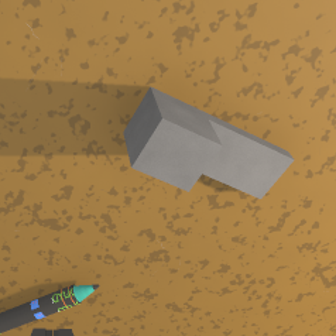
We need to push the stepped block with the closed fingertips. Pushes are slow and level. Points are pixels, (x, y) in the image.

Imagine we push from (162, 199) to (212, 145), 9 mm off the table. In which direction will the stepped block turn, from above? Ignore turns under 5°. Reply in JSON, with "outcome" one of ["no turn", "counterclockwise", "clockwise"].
{"outcome": "counterclockwise"}
